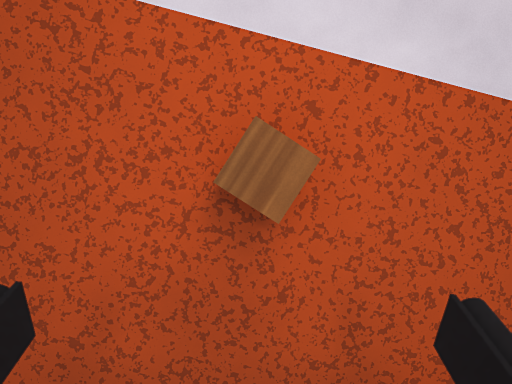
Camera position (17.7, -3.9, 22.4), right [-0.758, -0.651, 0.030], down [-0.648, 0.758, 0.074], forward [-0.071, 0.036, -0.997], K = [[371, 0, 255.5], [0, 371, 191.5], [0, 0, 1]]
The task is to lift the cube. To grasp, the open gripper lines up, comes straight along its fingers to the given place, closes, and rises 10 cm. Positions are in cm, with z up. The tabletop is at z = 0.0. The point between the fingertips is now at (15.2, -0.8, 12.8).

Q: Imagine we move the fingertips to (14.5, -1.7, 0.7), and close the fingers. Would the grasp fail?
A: Yes

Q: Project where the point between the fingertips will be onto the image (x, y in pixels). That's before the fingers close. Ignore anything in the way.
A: (262, 228)

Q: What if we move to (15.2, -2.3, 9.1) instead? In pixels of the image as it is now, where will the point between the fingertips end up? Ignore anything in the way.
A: (268, 241)
